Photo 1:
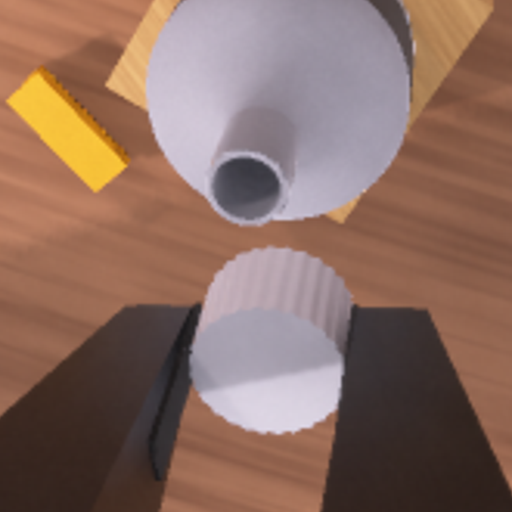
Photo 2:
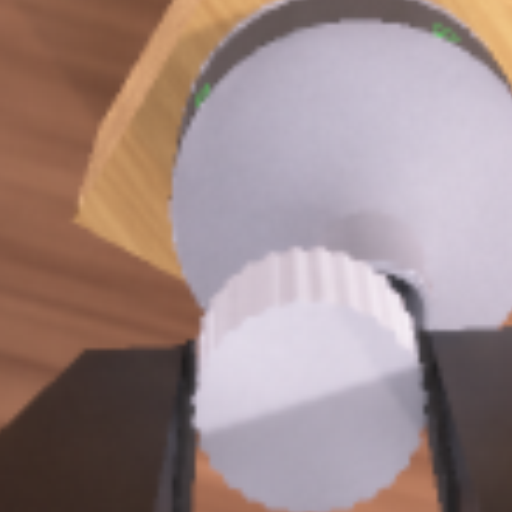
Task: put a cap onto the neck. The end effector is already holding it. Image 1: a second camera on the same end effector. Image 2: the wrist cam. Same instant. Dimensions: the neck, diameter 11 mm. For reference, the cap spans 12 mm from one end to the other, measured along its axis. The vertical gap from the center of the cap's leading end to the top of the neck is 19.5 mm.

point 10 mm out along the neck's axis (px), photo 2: (383, 363)
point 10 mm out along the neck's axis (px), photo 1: (234, 226)
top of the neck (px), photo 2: (376, 319)
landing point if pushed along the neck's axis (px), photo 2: (301, 263)
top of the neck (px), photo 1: (246, 188)
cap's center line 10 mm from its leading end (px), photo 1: (269, 361)
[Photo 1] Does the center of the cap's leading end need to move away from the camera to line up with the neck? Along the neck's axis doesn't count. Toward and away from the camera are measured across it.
no
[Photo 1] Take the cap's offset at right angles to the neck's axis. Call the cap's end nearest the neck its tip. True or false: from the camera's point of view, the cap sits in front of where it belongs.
False
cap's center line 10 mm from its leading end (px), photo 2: (309, 399)
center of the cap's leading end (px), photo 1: (280, 309)
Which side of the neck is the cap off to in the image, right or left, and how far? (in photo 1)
Right, 7.9 mm
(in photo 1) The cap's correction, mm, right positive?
-7.9 mm
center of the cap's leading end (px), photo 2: (306, 350)
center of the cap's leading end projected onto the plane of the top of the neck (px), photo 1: (299, 228)
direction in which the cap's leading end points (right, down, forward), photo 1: [0.01, -0.41, 0.91]
